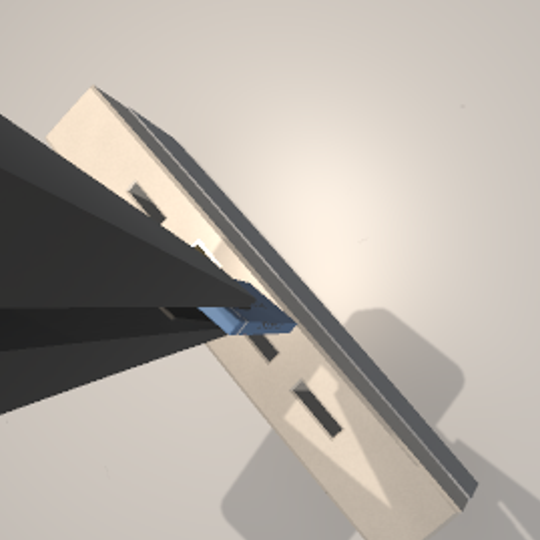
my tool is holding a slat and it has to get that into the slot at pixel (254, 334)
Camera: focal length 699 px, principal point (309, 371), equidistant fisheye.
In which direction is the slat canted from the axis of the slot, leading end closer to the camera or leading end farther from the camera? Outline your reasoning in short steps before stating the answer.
Leading end at (269, 307)
10 mm back along its center line: (259, 306)
If it were straight, that would be at (254, 302)
The difference has a component of 6.2 px closer to the camera
At about 4.12 px/mm, that's 6.2 / 4.12 = 1.5 mm
Its tail end leans asin(1.5 / 10) = 9° that way, so its leading end points farther from the camera
Answer: farther
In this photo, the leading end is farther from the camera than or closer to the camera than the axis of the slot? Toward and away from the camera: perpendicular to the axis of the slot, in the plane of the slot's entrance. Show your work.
Leading end at (269, 307), slot at (254, 334)
Gap along the axis ≈ 9.6 mm
Pushed straight in, it lands at (282, 312)
Its miss has a component of 21.5 px closer to the camera
Scale that way ≈ 3.7 px/mm
Offset = 21.5 / 3.7 = 5.8 mm
Answer: closer
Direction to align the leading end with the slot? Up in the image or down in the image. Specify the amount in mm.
down, 7.3 mm
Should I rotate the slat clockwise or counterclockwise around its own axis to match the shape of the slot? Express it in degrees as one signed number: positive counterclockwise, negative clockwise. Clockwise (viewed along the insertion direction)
-7
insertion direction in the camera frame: [0.29, 0.04, 0.96]
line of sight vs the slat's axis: 13 degrees
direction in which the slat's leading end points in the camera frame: [0.17, -0.06, 0.98]
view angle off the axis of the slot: 22 degrees
